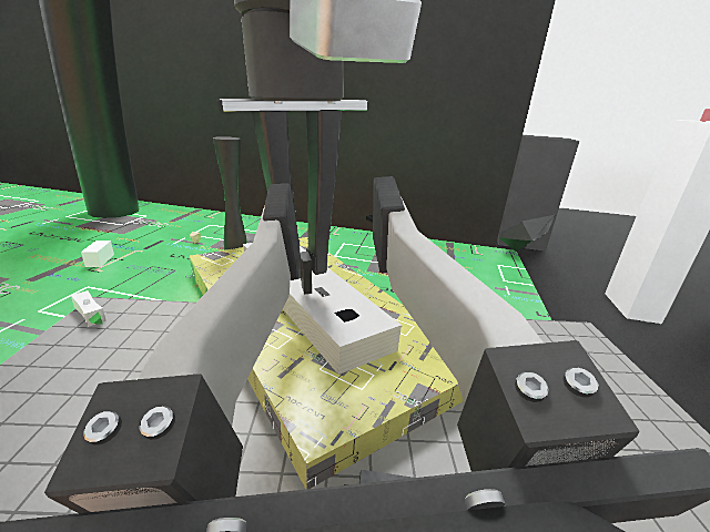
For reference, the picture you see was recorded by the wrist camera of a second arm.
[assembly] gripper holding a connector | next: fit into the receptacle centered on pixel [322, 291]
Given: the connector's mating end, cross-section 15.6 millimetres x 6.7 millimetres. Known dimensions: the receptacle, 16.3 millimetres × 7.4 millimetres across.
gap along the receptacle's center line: 5.9 mm
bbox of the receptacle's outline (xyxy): [313, 286, 330, 297]
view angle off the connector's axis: 59.7°
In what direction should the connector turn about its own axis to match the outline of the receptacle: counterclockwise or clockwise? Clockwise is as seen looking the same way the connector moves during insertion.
counterclockwise
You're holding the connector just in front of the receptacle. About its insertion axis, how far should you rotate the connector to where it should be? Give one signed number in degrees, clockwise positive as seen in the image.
-17.5°
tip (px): (306, 289)
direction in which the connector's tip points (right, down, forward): [-0.02, 0.89, 0.45]
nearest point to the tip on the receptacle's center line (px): (322, 285)
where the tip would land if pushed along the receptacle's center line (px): (306, 295)
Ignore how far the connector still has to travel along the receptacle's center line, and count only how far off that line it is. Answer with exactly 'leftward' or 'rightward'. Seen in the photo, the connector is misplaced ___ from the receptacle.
leftward
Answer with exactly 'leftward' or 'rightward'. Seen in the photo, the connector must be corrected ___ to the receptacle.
rightward
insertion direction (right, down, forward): [-0.06, 0.91, 0.42]
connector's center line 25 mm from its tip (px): (305, 261)
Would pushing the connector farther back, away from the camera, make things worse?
No
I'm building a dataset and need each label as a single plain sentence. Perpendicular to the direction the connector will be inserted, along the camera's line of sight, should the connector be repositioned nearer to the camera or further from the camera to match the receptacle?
It should be repositioned further from the camera.
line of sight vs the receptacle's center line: 60.9°
